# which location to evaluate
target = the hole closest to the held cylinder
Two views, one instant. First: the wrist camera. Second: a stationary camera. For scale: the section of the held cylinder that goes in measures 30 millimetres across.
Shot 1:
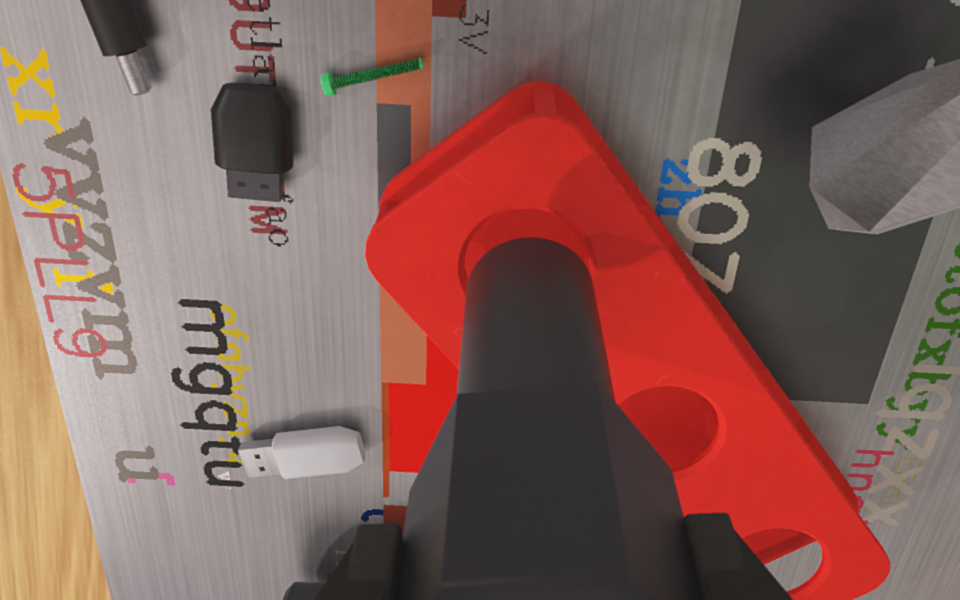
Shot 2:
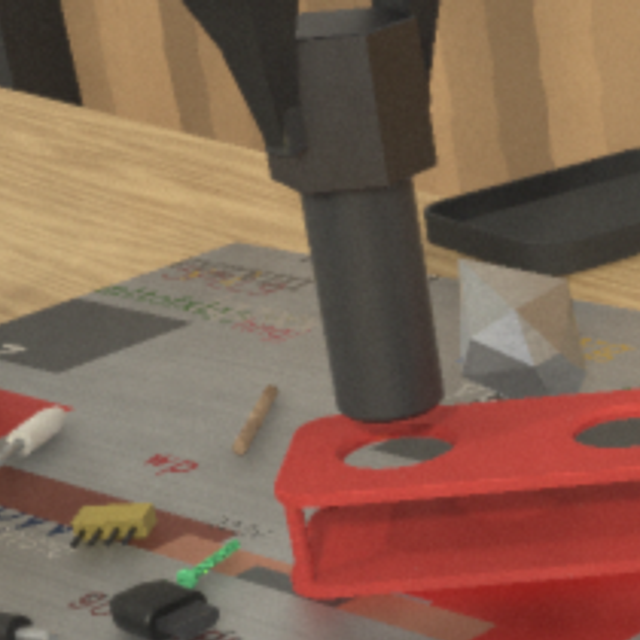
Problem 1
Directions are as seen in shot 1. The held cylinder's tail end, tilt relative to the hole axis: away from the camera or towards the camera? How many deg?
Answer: 0 degrees
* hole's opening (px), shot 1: (527, 269)
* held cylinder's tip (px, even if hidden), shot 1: (529, 291)
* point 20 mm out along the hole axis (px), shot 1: (528, 310)
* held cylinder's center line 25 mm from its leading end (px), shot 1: (532, 348)
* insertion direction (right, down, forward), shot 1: [0.03, -0.50, 0.87]
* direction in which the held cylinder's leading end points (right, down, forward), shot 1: [0.03, -0.50, 0.87]
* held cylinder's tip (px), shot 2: (392, 406)
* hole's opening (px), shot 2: (397, 445)
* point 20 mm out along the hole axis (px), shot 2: (386, 377)
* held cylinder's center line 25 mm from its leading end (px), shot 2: (377, 319)
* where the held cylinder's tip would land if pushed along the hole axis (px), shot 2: (398, 444)
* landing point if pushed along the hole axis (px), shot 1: (528, 269)
